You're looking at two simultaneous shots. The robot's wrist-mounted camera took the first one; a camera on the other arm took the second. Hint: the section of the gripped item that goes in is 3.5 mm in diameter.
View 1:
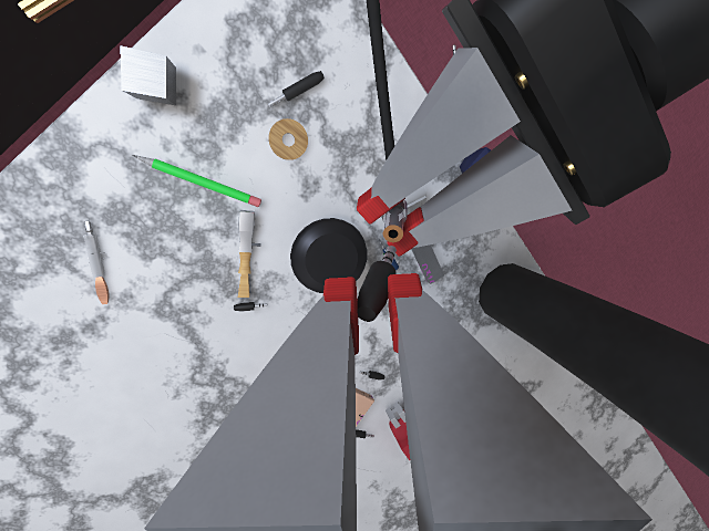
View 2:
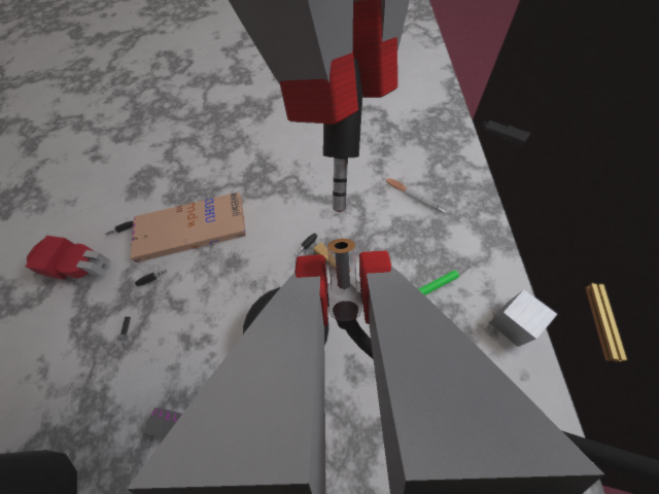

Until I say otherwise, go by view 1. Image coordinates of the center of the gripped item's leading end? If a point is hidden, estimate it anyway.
(392, 248)
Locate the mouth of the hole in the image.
(393, 233)
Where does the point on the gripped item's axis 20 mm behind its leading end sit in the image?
(378, 282)
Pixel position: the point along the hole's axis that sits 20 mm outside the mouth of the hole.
(390, 263)
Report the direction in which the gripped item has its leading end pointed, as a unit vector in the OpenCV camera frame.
[0.31, -0.57, 0.76]
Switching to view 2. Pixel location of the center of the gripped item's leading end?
(338, 210)
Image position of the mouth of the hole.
(341, 245)
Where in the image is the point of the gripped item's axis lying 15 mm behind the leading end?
(341, 151)
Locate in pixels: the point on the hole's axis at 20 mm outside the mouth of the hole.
(336, 176)
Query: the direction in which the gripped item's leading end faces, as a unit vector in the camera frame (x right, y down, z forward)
[-0.02, 0.92, 0.39]
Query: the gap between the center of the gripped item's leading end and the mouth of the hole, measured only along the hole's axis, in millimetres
10.8
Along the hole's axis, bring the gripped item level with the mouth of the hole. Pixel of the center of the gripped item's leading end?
(341, 245)
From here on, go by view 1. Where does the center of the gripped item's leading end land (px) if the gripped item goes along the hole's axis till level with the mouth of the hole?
(393, 233)
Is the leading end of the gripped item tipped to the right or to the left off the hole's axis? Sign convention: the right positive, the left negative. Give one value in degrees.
10.0
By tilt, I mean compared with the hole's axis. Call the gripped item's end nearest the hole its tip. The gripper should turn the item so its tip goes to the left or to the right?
So the tip goes to the left.
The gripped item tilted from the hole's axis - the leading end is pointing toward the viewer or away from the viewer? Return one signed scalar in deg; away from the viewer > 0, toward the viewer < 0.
-1.0
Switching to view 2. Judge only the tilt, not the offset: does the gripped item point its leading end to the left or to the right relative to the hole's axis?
Left
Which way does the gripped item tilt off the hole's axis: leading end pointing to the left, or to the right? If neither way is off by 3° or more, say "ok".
Left
